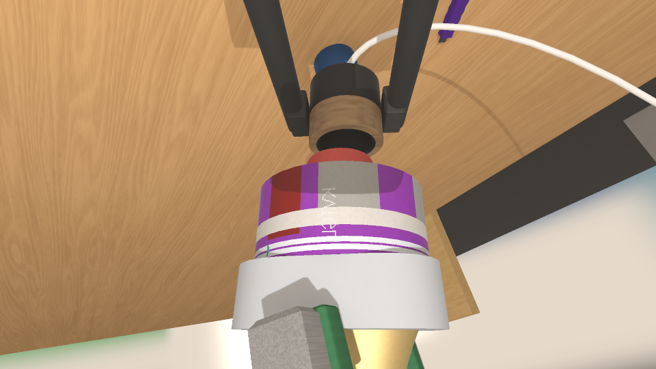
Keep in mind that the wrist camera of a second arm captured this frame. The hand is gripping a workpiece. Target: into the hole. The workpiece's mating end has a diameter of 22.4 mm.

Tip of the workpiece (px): (339, 163)

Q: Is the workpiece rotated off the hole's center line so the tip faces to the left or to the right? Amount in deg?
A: 0°
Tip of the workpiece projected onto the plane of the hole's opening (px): (339, 115)

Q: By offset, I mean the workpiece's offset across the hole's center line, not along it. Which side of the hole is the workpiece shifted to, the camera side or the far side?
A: The camera side, 21 mm.

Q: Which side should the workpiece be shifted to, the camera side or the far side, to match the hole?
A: The far side, 21 mm.
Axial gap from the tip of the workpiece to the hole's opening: 19 mm
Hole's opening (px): (345, 145)
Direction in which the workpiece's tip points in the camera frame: [0.00, -0.92, 0.40]
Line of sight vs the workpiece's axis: 63°

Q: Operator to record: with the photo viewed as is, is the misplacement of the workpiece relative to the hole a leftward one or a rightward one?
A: Leftward

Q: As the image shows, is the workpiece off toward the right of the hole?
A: No
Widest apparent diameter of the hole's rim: 54 px
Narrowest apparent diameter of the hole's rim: 28 px
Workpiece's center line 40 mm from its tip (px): (341, 285)
